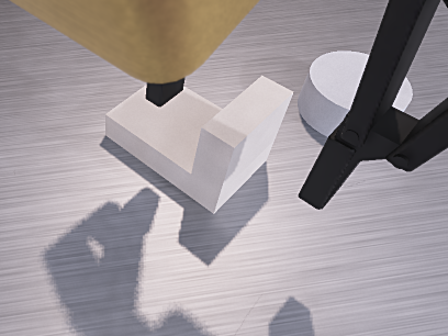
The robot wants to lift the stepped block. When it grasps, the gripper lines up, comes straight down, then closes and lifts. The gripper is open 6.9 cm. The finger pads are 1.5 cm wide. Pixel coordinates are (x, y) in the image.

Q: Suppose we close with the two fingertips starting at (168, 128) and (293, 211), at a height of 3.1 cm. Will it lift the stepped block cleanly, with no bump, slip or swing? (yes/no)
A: yes
